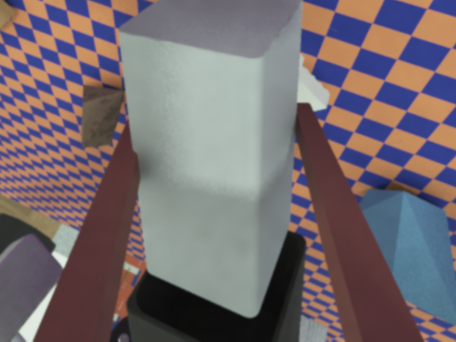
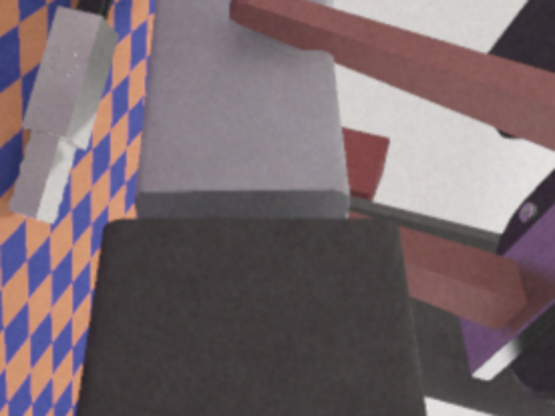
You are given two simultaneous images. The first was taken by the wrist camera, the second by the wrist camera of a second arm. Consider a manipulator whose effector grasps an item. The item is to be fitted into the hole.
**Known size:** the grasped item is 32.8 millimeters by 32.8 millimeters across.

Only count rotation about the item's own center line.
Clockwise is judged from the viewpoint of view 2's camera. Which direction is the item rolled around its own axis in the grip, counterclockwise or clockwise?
counterclockwise
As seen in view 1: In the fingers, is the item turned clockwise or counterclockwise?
clockwise
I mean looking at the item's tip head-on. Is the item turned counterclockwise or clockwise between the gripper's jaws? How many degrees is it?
counterclockwise, 24.9 degrees
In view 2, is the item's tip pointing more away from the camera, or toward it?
toward
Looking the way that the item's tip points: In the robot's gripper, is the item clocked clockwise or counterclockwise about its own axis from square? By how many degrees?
clockwise, 24.9 degrees
